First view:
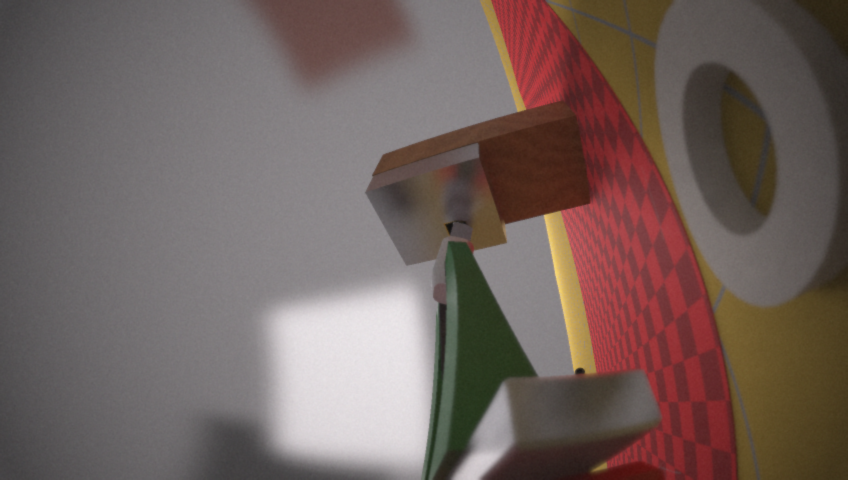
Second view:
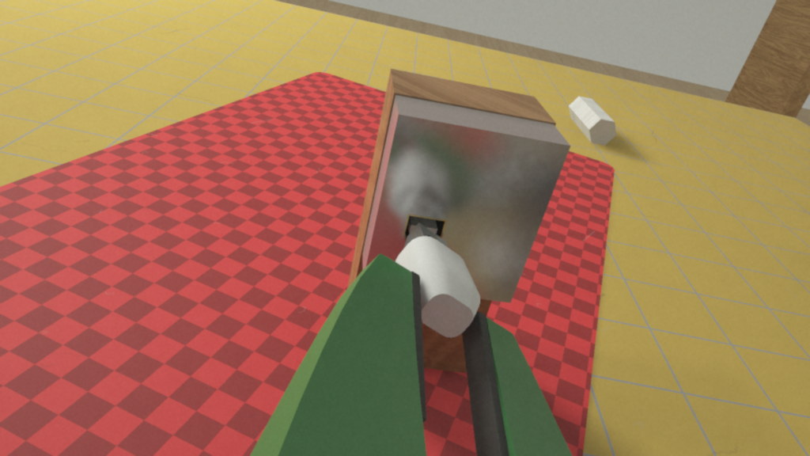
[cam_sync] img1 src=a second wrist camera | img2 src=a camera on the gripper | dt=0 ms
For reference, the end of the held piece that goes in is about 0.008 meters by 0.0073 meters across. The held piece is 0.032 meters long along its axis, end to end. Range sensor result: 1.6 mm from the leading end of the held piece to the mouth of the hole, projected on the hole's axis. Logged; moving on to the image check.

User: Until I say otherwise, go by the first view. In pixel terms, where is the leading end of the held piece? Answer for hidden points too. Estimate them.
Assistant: [462, 231]
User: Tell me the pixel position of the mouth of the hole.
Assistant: [458, 230]
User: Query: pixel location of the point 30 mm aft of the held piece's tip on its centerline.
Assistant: [446, 289]
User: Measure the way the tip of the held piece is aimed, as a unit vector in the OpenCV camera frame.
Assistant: [0.25, -0.63, 0.74]
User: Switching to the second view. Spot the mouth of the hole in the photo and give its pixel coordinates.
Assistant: [423, 232]
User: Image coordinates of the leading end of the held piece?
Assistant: [422, 242]
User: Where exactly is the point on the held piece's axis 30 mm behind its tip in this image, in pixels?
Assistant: [444, 309]
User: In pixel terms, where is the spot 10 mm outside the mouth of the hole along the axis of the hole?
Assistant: [427, 256]
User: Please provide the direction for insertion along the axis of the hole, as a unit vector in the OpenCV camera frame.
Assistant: [-0.05, -0.51, 0.86]
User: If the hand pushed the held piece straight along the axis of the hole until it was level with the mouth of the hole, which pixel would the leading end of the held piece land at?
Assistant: [421, 239]
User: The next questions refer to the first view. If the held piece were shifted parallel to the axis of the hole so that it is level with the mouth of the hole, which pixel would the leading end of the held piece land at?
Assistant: [462, 229]
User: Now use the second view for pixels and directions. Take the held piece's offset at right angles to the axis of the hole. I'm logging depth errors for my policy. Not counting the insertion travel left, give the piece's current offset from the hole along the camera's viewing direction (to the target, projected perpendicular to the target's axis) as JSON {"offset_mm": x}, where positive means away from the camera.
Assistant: {"offset_mm": 1.7}
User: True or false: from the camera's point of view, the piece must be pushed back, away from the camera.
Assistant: False
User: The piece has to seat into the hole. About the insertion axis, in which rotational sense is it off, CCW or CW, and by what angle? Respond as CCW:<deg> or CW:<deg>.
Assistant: CW:27
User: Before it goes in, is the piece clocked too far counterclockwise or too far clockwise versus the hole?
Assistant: clockwise
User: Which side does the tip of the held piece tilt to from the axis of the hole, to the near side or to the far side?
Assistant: Far side
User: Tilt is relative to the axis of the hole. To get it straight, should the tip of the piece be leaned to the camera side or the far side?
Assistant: Lean it 7° to the camera side.
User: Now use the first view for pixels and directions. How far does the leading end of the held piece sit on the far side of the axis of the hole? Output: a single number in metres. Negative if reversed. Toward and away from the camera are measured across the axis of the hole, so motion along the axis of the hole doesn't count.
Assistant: -0.0007
